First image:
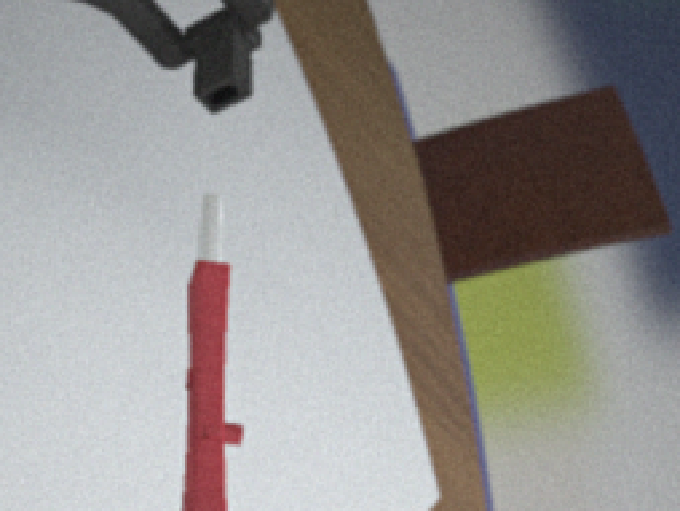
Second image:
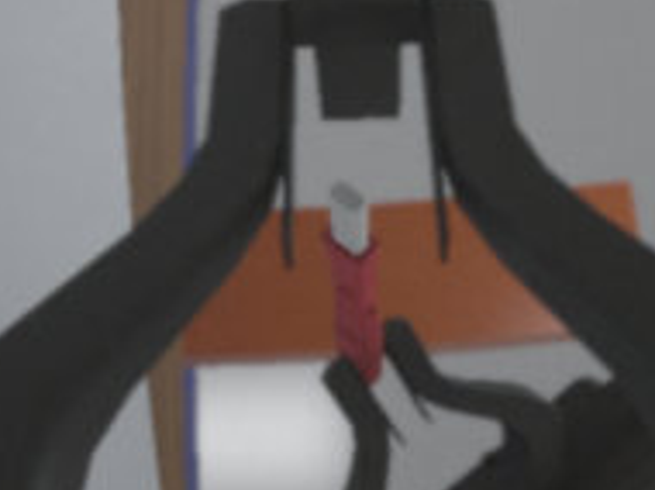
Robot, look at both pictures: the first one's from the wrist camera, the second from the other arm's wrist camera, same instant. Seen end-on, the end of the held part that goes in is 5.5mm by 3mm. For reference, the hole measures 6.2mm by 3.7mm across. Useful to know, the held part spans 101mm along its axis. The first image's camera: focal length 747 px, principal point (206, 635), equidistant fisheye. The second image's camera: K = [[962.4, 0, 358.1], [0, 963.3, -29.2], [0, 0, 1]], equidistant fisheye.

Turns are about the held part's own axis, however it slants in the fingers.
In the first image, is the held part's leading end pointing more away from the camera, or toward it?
away
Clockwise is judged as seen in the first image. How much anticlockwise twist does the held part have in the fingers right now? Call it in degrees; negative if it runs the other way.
-11.9
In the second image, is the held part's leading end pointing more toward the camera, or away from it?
toward
